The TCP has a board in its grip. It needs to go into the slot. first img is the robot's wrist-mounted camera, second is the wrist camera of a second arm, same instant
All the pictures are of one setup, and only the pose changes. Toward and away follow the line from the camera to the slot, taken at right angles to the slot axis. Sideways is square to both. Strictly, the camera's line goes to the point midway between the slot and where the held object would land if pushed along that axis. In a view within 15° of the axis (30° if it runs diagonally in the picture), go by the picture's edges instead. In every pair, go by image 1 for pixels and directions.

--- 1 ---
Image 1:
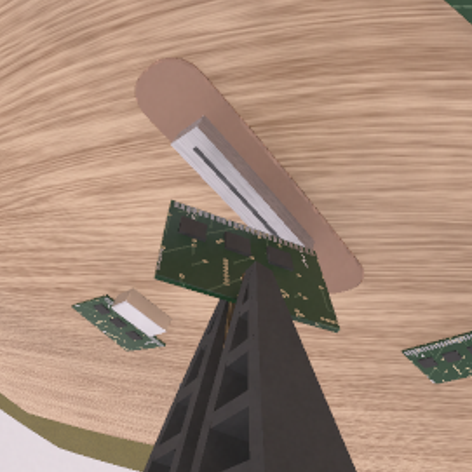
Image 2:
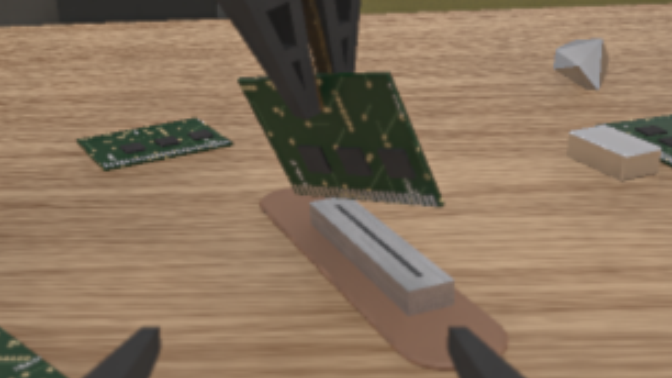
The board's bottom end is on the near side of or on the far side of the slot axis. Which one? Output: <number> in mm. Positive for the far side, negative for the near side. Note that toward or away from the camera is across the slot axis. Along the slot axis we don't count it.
0.7
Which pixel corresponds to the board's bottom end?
(245, 227)
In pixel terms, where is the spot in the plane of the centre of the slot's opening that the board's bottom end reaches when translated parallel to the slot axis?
(253, 206)
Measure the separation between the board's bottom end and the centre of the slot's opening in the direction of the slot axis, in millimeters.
10.4

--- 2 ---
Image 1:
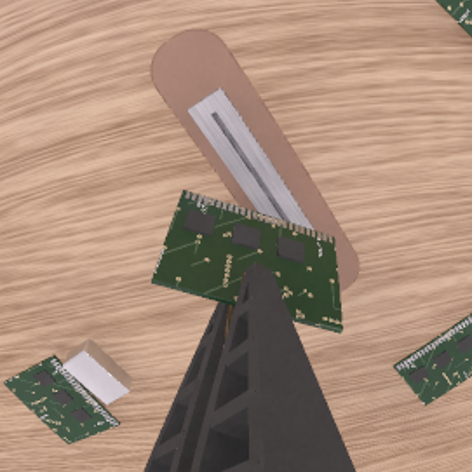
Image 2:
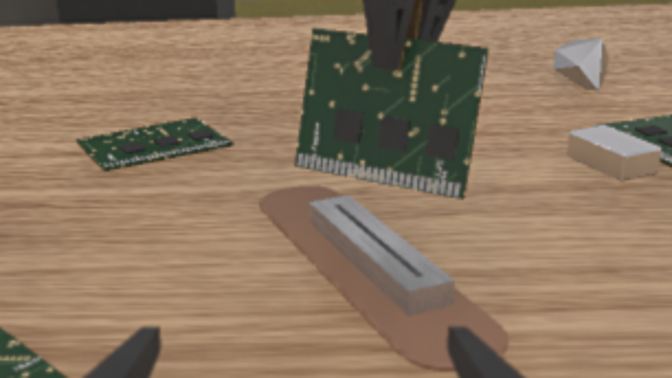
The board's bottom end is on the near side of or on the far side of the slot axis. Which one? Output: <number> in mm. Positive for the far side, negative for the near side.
9.3
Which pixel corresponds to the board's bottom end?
(260, 214)
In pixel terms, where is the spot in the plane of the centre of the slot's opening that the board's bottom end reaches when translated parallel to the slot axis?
(258, 201)
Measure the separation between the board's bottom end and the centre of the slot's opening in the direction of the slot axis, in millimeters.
12.6

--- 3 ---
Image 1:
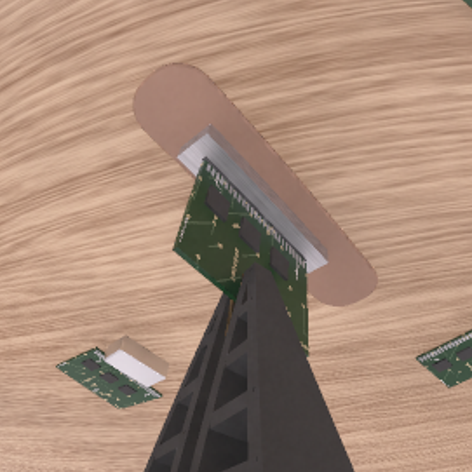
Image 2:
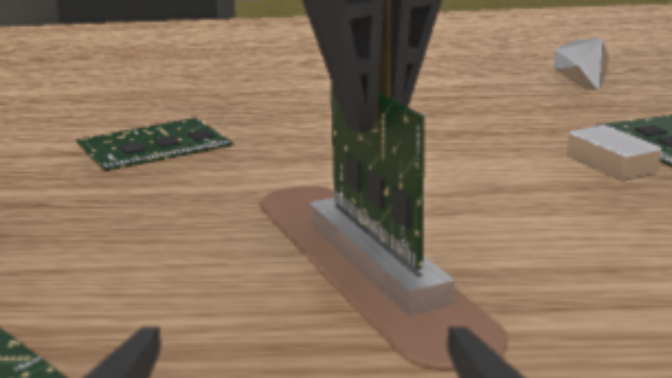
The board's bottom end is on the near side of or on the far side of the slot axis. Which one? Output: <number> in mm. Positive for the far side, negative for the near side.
0.0
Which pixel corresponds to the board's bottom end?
(258, 216)
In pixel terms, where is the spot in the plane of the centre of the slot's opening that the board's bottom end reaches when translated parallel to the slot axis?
(258, 213)
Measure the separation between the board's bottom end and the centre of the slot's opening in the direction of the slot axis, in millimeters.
1.5

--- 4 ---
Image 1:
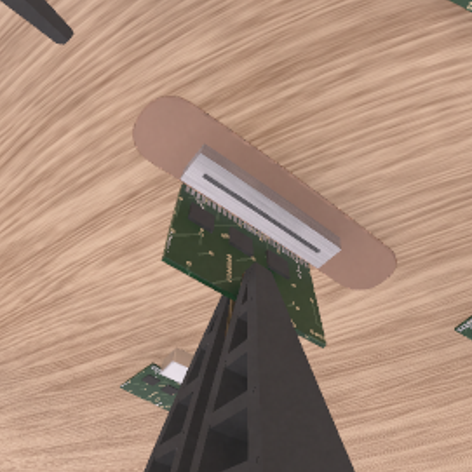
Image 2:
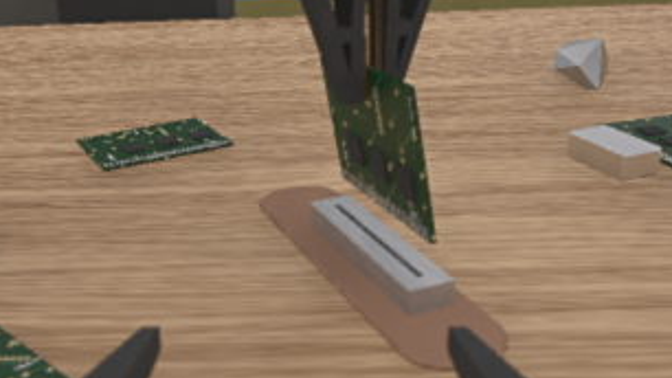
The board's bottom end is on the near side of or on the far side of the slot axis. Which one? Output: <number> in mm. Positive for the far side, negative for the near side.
-2.9
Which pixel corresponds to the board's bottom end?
(247, 226)
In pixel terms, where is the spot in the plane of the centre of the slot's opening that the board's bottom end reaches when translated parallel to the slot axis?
(250, 207)
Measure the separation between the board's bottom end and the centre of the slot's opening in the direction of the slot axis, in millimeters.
11.0
